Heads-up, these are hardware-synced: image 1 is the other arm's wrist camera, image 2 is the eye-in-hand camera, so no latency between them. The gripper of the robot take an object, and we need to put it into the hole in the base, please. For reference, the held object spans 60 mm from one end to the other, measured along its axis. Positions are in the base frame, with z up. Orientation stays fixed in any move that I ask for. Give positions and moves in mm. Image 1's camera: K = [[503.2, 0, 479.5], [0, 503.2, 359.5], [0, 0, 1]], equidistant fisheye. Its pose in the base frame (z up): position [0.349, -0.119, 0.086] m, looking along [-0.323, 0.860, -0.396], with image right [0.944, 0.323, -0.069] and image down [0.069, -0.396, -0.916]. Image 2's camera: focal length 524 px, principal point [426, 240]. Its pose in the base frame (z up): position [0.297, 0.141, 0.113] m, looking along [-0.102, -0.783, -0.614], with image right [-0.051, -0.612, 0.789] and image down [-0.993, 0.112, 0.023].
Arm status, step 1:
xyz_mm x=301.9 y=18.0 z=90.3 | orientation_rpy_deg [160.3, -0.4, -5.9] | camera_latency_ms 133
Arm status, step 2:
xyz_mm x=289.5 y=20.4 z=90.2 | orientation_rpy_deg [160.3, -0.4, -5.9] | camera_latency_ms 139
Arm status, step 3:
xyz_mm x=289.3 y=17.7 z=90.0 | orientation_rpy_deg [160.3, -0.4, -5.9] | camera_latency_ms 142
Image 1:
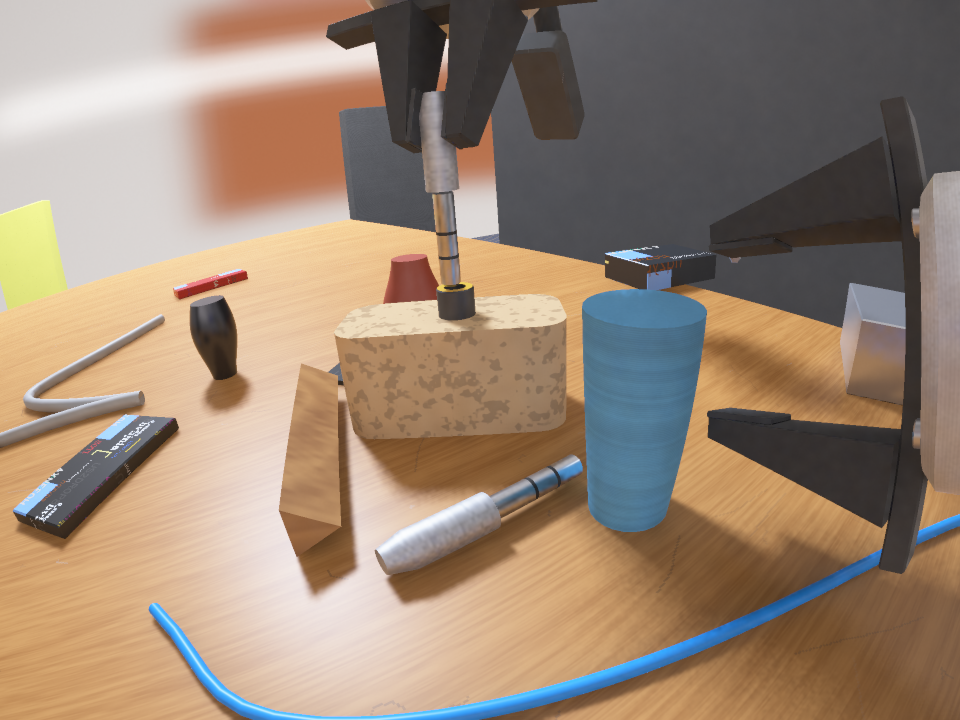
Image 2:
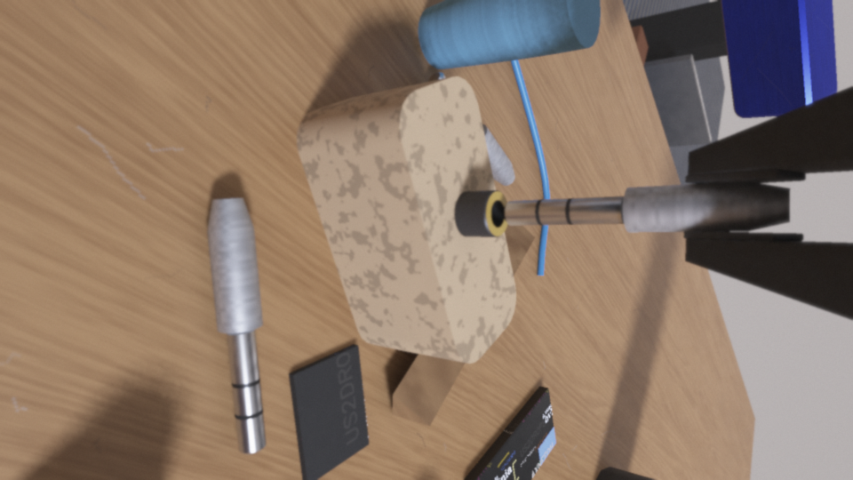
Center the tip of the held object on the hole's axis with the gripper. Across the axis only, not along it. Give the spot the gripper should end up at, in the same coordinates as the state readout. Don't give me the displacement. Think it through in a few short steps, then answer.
Now at x=289.3 y=17.7 z=90.0
Move by x=0.1 y=2.5 z=0.0
x: 289.3 + 0.1 = 289.4
y: 17.7 + 2.5 = 20.2
z: 90.0 + 0.0 = 90.0
Answer: x=289.4 y=20.2 z=90.0
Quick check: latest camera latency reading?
142 ms
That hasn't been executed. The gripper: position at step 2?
x=289.5 y=20.4 z=90.2
